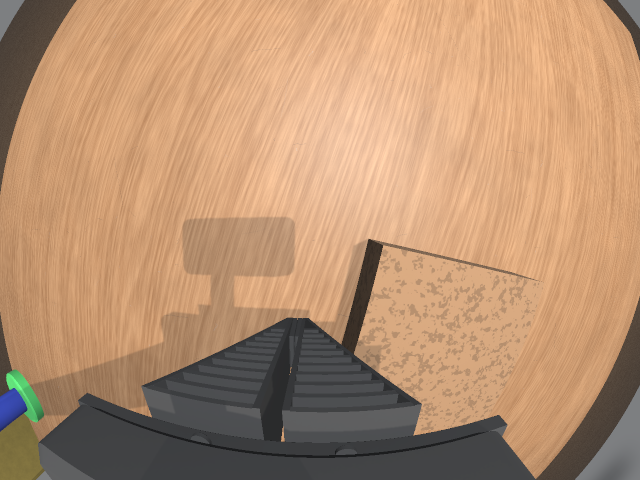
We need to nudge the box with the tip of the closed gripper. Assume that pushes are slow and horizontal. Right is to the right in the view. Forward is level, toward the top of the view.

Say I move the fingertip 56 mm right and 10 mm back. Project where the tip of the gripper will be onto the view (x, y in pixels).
[394, 344]

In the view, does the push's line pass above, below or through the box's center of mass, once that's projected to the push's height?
Through it

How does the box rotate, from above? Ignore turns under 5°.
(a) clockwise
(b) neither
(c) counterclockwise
b

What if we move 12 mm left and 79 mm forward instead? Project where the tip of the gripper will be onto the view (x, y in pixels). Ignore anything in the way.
[272, 186]

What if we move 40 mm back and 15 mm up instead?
[298, 403]
